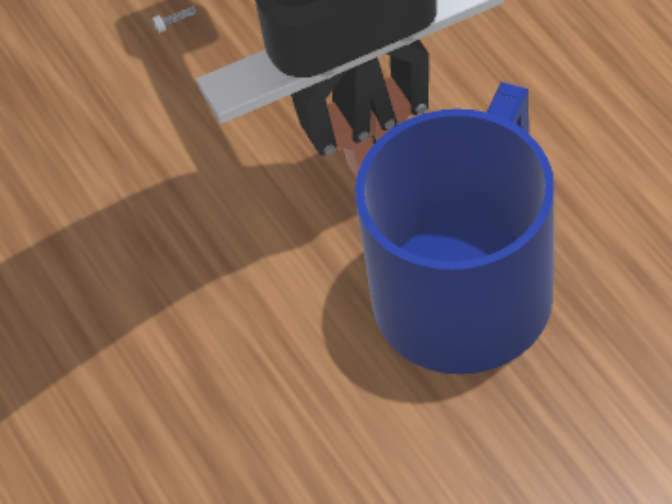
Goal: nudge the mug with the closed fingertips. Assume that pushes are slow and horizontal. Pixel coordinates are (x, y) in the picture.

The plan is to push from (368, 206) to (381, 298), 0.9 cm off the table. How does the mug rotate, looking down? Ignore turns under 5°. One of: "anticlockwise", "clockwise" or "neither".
anticlockwise
